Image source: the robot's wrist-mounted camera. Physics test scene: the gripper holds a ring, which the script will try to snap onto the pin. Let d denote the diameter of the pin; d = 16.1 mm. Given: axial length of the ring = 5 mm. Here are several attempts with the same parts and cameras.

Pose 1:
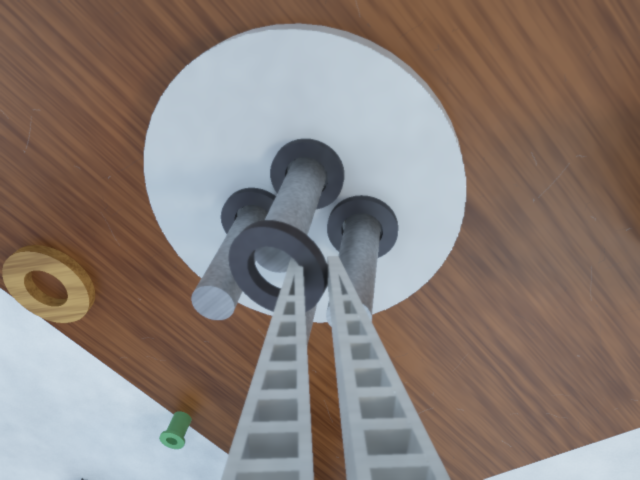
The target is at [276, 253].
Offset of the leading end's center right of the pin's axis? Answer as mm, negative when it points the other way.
+3
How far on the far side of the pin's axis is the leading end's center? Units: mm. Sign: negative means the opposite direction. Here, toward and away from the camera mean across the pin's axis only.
-4

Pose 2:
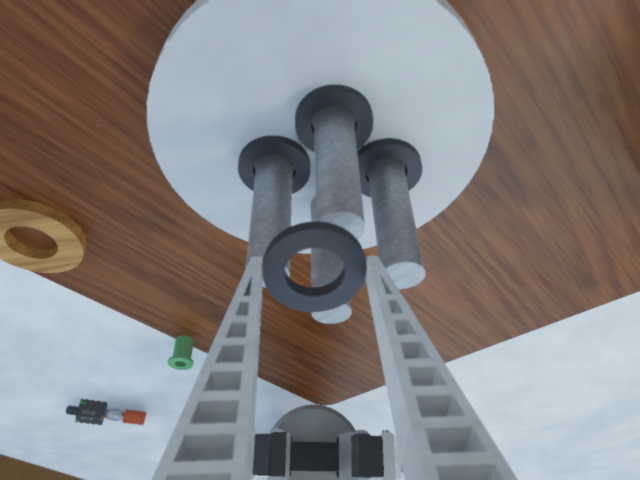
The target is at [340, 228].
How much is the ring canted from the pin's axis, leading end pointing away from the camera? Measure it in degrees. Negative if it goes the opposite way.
+14
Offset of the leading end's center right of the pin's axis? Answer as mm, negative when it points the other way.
-9
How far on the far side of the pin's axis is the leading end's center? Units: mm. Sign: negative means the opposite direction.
+2

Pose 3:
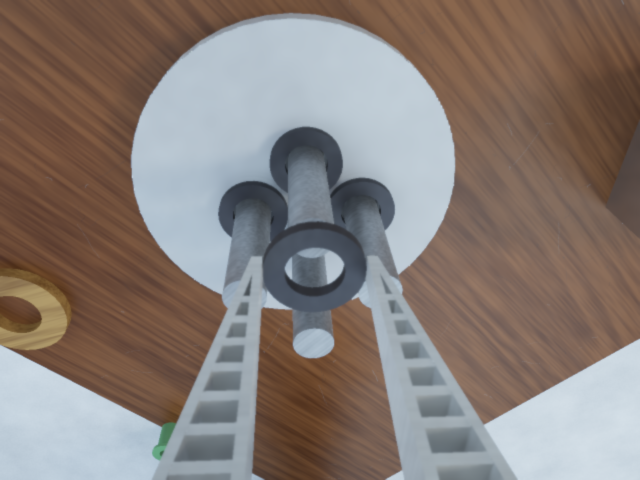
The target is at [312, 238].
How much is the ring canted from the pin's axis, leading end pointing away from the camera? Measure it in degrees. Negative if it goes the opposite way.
0
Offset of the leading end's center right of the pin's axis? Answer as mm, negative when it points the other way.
0
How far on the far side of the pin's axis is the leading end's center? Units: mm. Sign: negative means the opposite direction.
0

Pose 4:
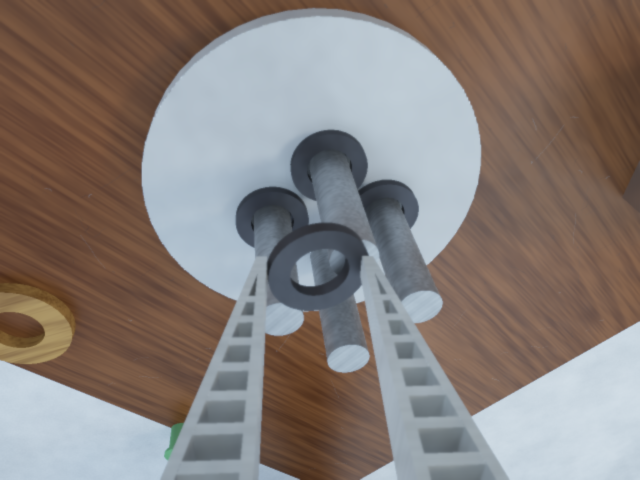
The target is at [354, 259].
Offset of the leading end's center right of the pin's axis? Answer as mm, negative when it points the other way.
-12
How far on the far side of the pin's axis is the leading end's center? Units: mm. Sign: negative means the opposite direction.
-4

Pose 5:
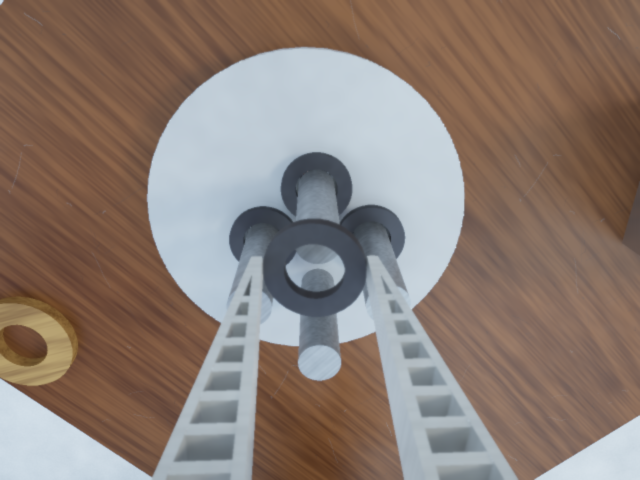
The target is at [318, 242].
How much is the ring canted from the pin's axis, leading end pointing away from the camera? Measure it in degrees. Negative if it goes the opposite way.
0
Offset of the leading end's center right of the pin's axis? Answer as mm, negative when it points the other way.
-1
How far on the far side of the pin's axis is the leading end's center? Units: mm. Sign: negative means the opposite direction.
+2

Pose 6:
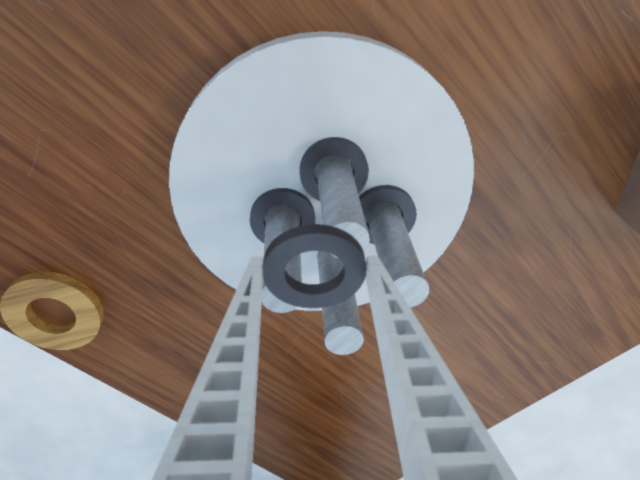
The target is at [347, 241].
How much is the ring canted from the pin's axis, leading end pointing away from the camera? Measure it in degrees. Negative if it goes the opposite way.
-8
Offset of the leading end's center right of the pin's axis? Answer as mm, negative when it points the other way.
-12
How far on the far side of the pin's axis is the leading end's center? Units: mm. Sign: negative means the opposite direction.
-9

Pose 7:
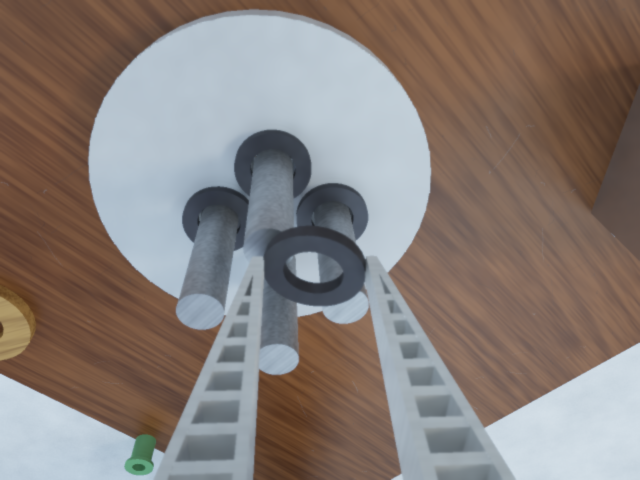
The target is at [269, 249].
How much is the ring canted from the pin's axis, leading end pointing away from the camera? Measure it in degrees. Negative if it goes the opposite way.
-10
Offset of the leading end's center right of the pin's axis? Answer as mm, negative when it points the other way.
+14
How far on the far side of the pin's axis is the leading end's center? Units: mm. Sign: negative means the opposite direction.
+2

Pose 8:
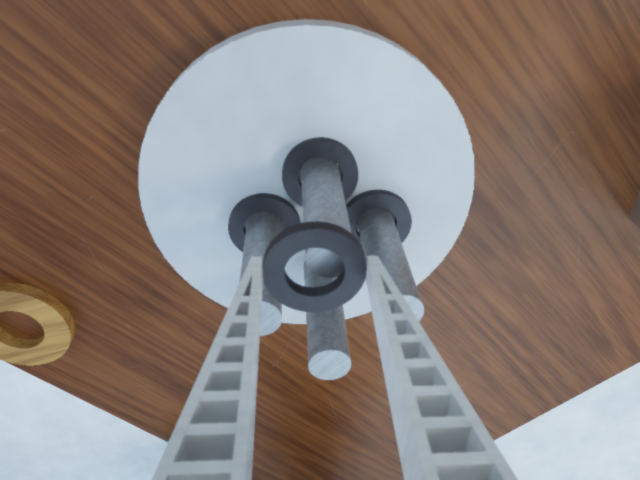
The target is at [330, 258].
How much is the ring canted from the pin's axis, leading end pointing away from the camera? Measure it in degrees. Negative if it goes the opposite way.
0
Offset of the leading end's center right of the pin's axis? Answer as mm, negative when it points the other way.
-5
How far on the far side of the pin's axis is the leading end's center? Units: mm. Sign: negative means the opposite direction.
-1
